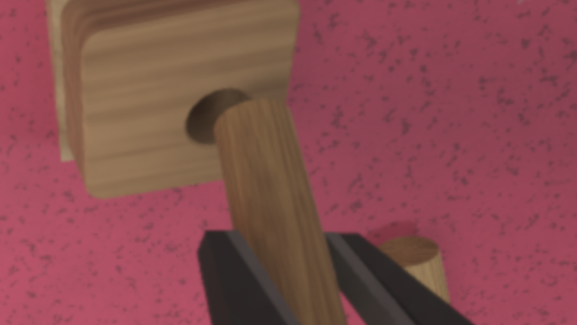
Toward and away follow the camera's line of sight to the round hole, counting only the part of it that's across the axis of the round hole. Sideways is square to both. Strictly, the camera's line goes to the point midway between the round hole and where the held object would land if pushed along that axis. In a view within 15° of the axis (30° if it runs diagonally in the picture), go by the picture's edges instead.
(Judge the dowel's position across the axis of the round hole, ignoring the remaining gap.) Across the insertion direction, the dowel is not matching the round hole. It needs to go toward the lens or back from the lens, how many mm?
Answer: Back from the lens, 3.9 mm.

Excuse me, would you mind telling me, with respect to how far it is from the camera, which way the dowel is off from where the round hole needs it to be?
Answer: Too near the camera

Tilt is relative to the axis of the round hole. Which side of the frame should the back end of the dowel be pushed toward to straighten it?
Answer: Right

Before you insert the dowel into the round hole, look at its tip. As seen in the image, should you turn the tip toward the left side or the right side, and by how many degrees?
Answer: The left side, 18 degrees

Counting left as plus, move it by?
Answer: 3.6 mm

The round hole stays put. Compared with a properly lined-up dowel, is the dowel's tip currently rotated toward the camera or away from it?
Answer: The tip is rotated 8° toward the camera.

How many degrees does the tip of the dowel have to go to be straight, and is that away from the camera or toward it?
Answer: 8°, away from the camera

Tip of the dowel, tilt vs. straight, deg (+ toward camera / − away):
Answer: 8°
